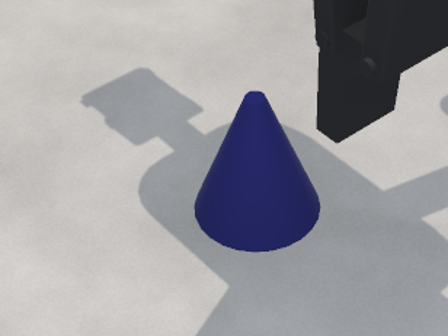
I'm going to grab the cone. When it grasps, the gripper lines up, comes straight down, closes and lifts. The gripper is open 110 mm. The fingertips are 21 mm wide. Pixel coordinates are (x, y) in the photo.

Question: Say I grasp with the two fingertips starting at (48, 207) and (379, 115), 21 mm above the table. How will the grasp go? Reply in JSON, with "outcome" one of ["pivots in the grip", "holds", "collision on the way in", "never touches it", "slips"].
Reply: {"outcome": "holds"}
